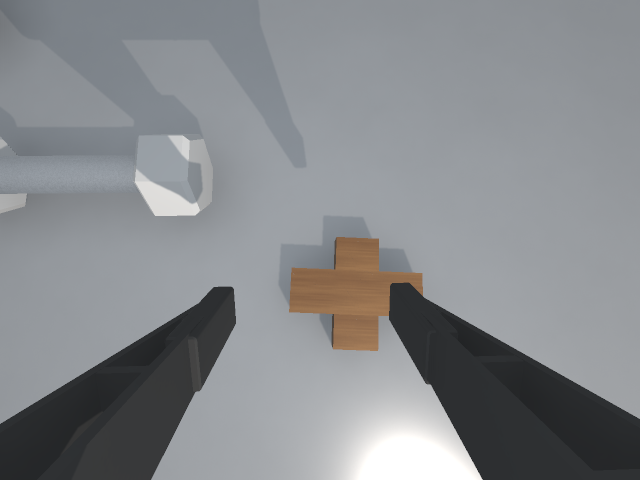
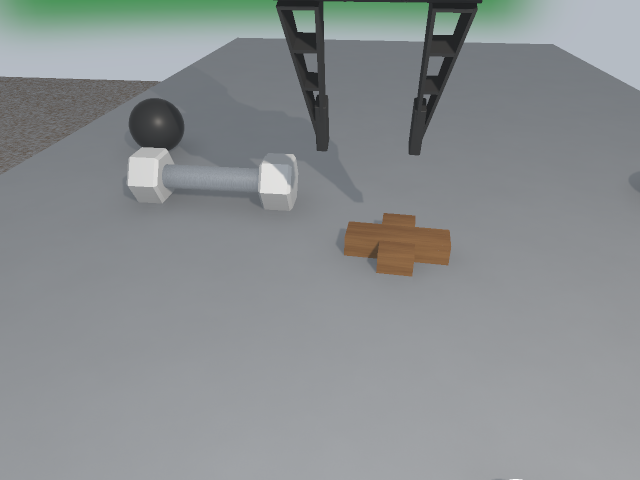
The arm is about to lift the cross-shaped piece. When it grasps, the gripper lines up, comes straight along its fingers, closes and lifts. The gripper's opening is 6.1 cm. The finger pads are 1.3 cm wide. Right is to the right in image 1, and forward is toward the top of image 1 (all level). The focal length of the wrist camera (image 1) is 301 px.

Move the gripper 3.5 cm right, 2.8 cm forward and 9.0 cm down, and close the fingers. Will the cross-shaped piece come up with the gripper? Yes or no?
No

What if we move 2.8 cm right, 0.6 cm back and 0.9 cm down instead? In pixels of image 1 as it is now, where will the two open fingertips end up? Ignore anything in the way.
[306, 318] and [448, 315]

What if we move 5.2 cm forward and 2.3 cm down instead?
[251, 196] and [374, 194]
